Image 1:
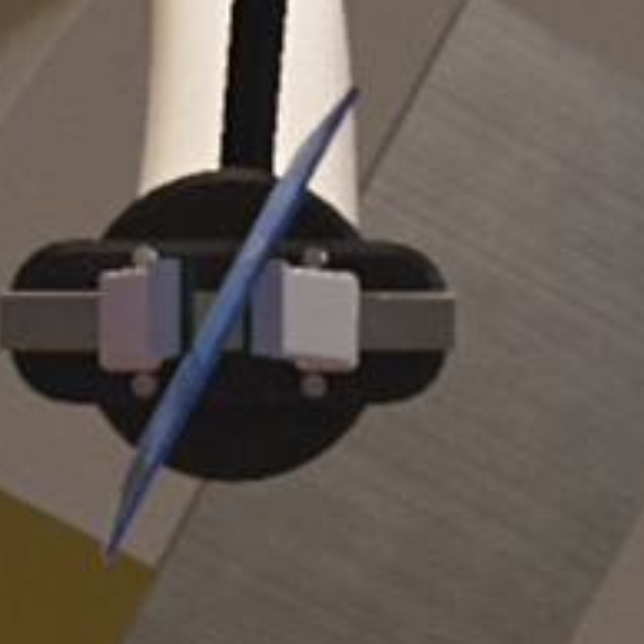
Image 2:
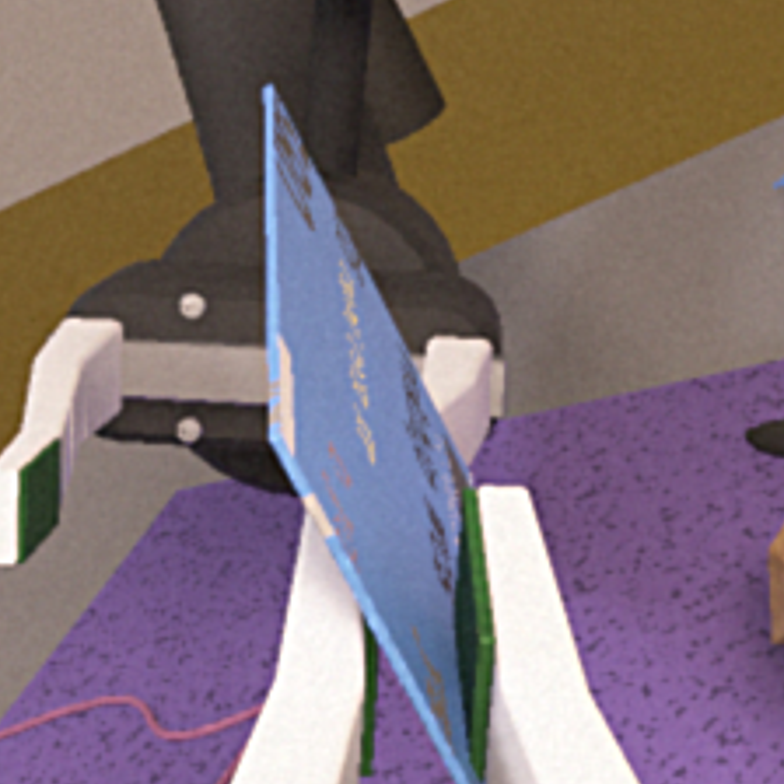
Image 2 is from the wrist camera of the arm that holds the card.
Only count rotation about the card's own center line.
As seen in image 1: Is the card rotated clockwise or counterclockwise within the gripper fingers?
clockwise
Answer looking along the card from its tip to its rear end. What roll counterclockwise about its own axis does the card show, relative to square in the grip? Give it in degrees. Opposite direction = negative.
-28
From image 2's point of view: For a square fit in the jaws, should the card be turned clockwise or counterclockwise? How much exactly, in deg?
28° clockwise
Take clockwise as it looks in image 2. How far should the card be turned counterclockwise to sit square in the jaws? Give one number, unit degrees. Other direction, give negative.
-28
